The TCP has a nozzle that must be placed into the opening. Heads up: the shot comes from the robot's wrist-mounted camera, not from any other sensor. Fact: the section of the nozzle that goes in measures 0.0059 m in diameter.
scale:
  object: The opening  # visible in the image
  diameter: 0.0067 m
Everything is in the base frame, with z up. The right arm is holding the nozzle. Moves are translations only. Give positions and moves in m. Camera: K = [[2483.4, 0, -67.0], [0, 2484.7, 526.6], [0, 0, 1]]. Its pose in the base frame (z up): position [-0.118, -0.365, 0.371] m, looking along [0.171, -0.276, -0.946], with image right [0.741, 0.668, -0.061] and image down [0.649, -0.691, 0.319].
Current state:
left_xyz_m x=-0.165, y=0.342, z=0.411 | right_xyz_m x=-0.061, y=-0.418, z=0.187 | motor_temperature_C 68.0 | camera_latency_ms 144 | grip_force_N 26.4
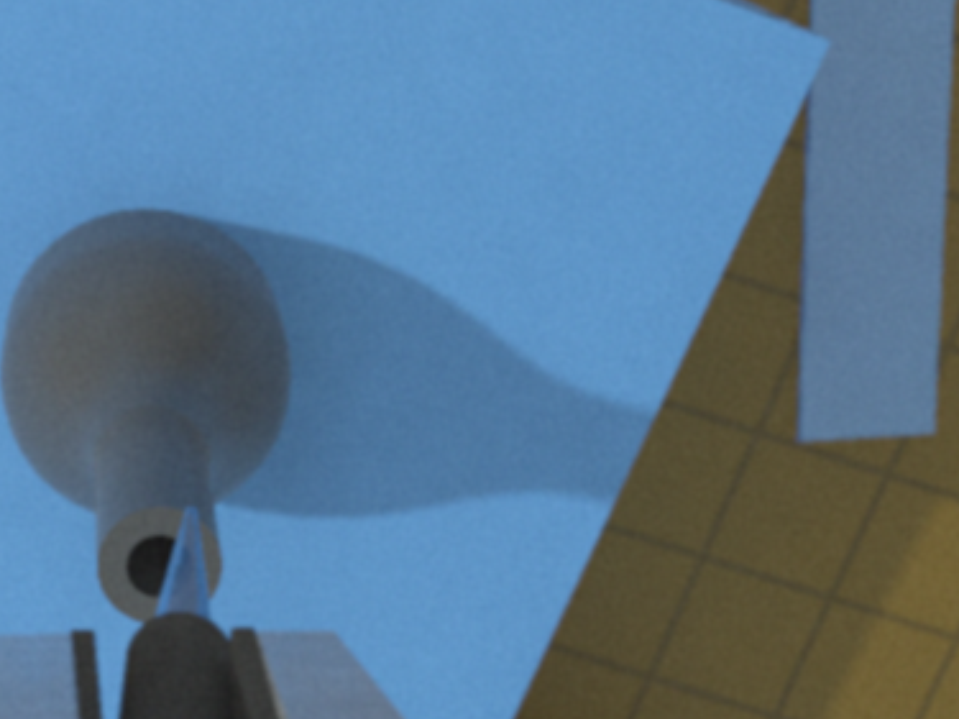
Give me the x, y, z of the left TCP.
x=-0.165, y=0.342, z=0.411
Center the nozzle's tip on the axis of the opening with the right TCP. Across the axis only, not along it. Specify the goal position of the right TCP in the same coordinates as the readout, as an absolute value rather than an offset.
x=-0.058, y=-0.425, z=0.187
